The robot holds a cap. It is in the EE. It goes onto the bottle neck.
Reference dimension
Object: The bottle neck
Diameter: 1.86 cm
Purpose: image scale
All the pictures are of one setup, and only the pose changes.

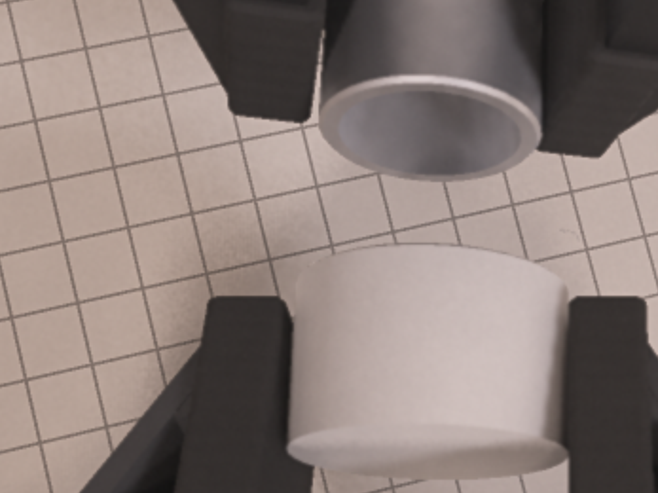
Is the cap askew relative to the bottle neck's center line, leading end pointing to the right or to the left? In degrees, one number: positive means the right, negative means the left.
0

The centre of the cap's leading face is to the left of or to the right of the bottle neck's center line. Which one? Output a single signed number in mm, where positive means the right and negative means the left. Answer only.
1

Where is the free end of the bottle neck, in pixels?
(430, 136)

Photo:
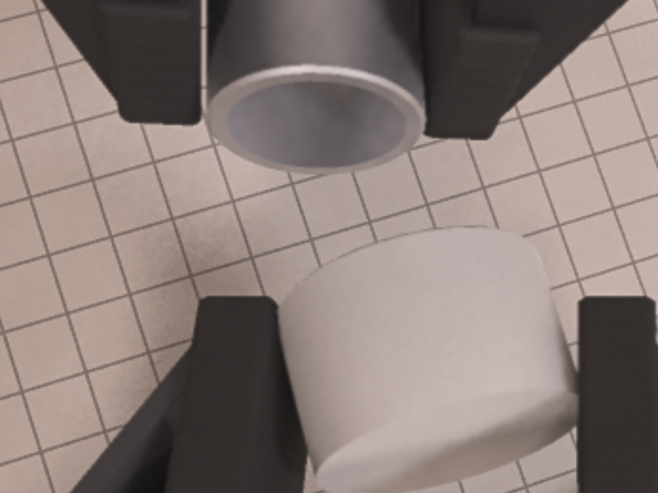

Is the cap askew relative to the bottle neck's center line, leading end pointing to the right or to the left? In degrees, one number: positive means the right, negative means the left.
-12

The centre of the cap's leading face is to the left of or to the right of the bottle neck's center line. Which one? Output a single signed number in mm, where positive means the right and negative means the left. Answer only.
7

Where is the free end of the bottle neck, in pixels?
(317, 127)

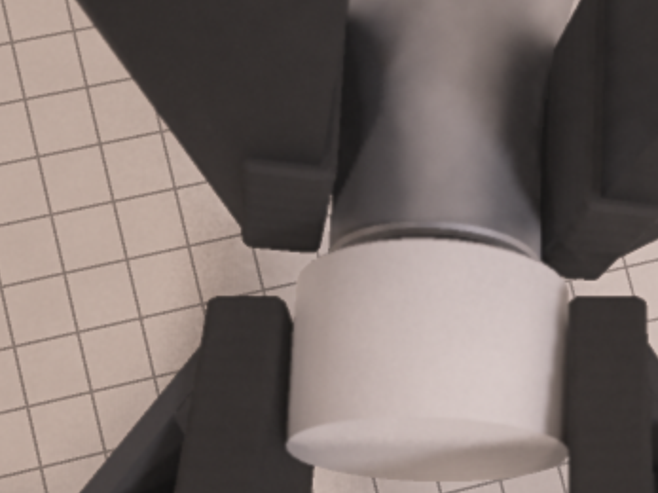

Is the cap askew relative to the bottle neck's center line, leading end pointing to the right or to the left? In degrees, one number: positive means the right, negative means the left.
0

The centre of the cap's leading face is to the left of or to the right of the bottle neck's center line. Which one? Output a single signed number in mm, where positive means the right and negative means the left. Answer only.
0

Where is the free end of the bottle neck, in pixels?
(435, 268)

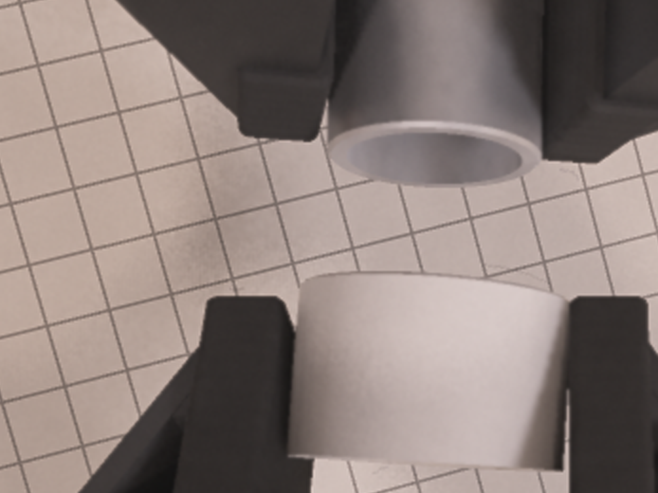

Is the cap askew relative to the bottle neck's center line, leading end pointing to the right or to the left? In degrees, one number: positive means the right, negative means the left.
3

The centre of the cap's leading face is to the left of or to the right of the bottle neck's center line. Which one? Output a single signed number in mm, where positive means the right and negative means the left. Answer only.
0

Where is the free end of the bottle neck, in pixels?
(435, 160)

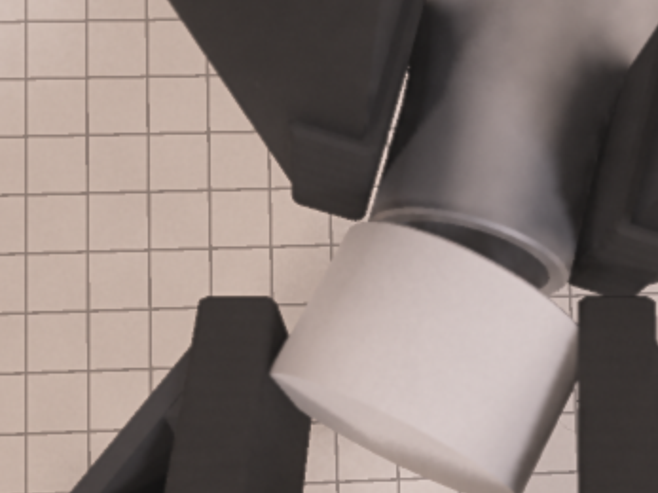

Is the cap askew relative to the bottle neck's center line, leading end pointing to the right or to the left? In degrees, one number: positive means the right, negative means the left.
12

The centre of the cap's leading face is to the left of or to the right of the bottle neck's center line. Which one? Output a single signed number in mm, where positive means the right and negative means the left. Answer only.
1

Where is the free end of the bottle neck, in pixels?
(466, 259)
